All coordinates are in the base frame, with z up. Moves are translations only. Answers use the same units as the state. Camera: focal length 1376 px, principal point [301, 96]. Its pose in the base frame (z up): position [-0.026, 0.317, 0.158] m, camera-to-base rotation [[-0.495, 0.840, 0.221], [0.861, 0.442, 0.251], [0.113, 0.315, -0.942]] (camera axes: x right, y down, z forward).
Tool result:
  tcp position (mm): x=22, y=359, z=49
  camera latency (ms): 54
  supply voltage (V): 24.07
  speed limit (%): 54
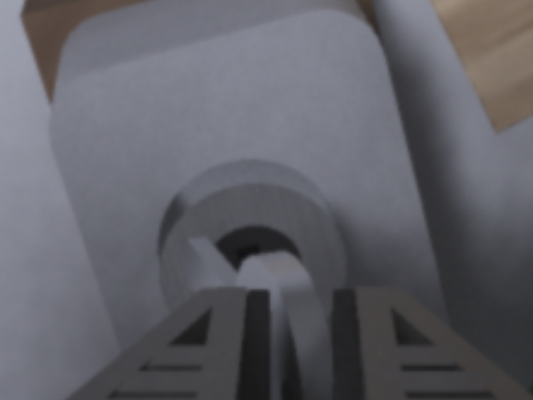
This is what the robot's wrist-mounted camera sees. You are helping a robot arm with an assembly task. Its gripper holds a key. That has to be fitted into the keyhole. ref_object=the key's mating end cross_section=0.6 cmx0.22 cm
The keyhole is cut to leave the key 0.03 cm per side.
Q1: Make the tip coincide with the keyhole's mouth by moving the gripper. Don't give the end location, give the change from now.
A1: x=2, y=10, z=-9

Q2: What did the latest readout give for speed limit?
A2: 54%
